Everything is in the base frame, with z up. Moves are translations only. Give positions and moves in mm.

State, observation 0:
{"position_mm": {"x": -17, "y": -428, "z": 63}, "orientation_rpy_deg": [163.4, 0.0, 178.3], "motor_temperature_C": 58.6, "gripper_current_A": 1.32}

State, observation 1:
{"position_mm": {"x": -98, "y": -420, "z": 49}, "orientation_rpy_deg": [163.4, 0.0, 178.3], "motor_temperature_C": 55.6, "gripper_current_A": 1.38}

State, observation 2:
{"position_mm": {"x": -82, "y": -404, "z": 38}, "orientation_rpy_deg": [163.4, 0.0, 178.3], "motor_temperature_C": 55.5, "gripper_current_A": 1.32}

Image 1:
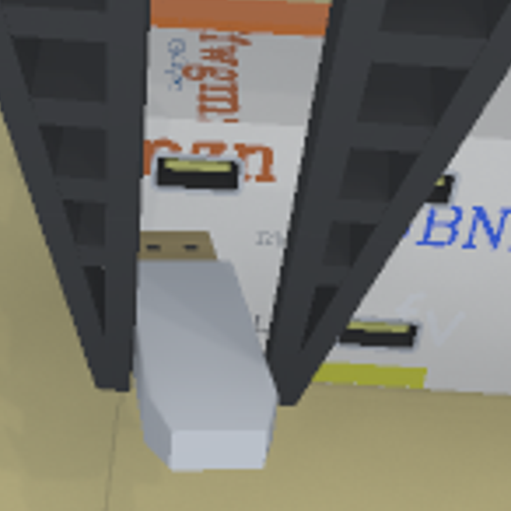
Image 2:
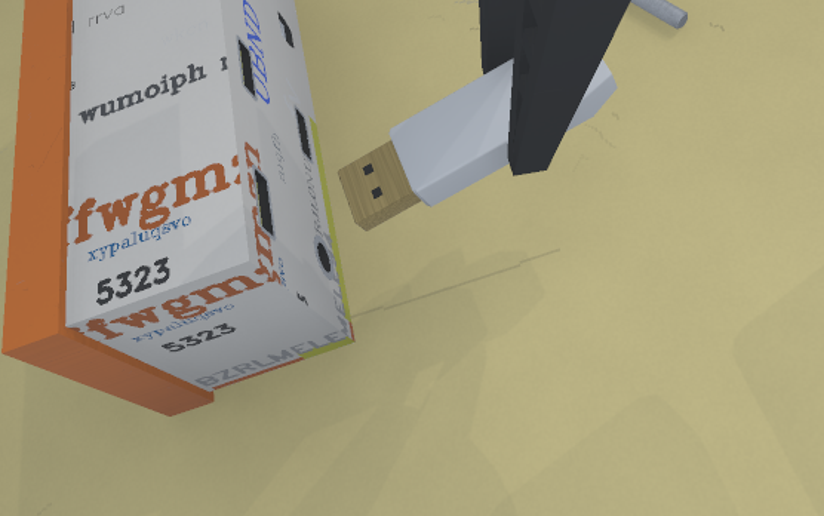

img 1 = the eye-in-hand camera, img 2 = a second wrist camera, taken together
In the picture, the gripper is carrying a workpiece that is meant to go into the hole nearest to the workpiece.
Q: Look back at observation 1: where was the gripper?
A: {"x": -98, "y": -420, "z": 49}
